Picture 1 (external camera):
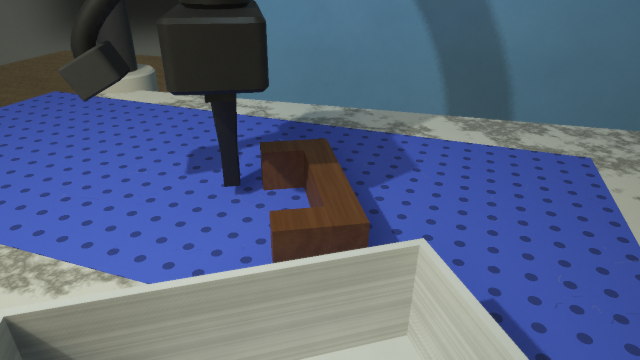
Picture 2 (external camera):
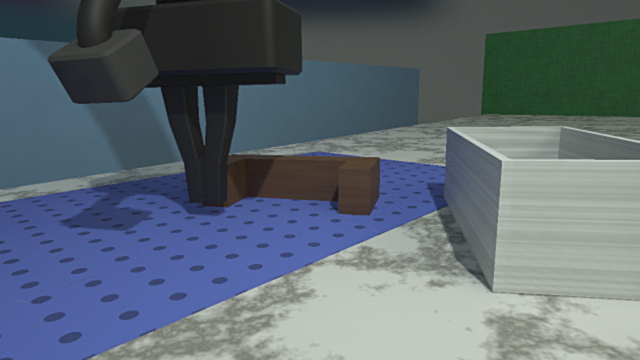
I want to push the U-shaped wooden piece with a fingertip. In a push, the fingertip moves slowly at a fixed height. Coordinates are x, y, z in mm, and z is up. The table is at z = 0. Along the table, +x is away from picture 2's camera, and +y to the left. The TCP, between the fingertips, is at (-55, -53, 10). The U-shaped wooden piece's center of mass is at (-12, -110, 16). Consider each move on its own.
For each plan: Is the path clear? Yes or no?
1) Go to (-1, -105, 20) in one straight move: No
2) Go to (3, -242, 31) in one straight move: No
